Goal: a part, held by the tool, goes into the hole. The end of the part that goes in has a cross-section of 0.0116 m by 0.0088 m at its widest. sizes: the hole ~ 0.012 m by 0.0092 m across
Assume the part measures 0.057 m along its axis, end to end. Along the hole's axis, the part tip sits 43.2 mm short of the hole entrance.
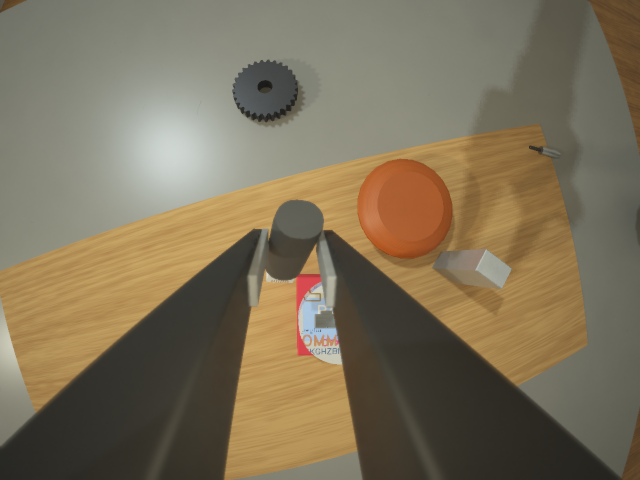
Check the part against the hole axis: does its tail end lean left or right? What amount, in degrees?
Right, 8 deg
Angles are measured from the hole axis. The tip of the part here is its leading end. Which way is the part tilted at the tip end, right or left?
Left
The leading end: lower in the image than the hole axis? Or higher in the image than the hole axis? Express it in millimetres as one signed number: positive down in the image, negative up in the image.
-29
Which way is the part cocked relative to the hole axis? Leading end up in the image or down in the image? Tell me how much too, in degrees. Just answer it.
Down, 20 deg
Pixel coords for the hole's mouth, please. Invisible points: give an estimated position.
(326, 321)
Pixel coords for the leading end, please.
(279, 275)
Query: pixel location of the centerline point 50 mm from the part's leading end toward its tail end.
(296, 228)
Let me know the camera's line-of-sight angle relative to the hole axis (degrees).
12 deg
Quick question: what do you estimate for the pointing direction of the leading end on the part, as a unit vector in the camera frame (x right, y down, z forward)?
[-0.21, 0.39, 0.90]
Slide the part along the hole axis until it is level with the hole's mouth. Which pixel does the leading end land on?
(282, 271)
